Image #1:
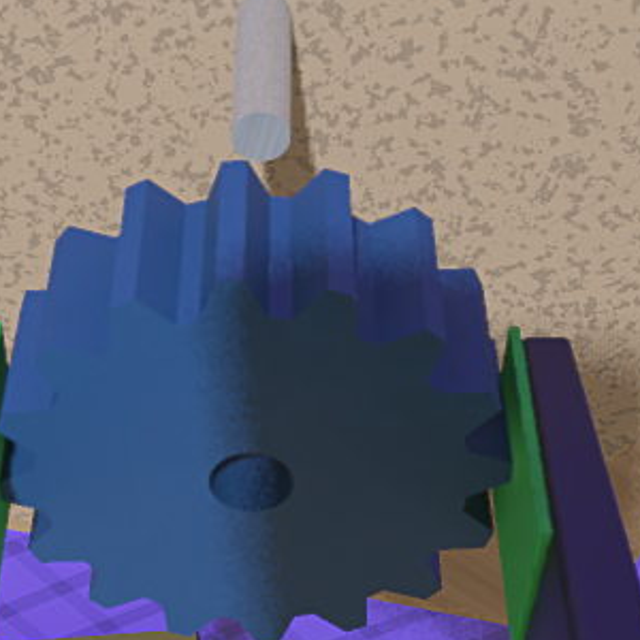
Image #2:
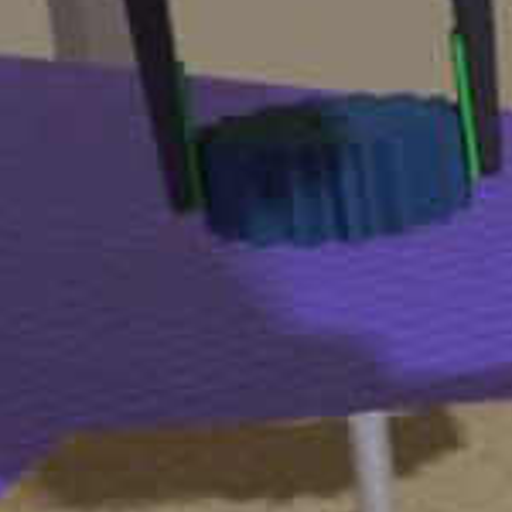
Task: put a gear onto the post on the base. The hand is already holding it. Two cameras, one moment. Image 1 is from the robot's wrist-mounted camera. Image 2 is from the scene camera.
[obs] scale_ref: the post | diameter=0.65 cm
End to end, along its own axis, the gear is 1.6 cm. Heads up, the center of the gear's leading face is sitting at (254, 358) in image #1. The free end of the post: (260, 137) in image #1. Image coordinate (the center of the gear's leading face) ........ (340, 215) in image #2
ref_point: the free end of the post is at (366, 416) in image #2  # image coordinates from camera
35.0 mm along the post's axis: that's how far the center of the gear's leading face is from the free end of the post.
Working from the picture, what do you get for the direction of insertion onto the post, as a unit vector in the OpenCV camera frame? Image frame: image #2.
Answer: [0.08, 0.96, 0.28]
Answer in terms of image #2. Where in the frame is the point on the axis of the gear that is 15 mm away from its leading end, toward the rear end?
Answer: (329, 127)
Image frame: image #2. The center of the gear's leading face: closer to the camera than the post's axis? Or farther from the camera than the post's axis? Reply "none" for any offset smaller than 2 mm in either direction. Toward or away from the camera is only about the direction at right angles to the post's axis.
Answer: none
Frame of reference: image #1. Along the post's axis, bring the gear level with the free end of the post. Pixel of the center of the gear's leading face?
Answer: (260, 138)
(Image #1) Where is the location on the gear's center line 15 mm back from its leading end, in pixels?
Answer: (251, 473)
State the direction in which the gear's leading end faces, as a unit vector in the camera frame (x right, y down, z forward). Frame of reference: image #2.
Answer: [0.08, 0.95, 0.32]
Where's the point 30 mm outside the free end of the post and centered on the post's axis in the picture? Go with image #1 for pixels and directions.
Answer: (255, 321)
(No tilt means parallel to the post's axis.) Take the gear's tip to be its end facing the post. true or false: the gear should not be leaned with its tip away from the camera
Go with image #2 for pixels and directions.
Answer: true
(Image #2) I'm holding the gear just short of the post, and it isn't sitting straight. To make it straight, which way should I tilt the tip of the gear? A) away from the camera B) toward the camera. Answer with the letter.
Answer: B
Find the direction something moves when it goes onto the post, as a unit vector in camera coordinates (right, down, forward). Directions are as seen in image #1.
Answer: [0.05, -0.72, 0.69]
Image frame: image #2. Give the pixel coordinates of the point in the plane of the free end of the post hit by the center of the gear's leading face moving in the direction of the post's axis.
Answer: (366, 416)
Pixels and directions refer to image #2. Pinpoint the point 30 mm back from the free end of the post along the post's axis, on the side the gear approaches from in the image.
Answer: (344, 244)
